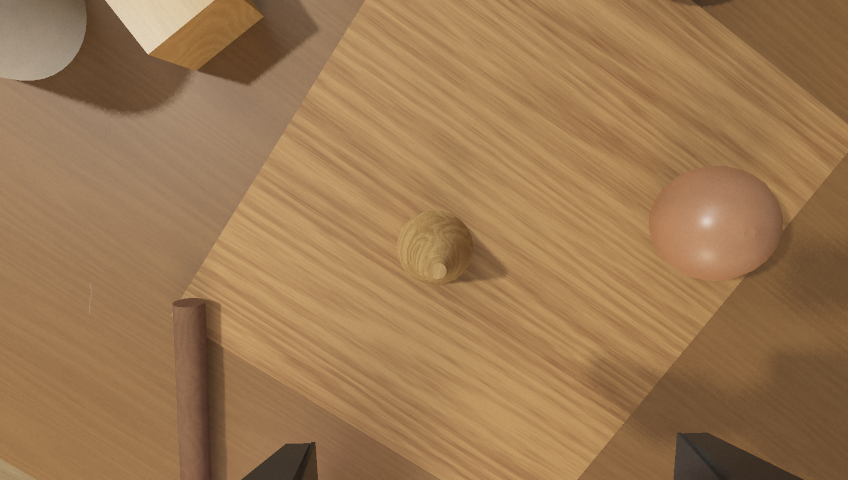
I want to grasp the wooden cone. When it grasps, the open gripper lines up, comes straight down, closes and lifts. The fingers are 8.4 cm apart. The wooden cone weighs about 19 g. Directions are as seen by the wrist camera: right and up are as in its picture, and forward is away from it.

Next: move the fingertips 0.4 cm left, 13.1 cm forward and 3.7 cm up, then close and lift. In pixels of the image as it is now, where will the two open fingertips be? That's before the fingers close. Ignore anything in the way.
(366, 272) and (532, 267)

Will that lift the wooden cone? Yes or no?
Yes

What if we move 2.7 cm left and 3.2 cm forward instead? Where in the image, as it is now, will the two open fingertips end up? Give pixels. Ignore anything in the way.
(251, 417) and (531, 409)

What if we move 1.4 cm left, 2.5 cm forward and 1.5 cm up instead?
(288, 373) and (581, 366)

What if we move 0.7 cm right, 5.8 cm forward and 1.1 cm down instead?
(373, 421) and (610, 415)

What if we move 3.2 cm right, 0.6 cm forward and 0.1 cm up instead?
(450, 453) and (788, 444)
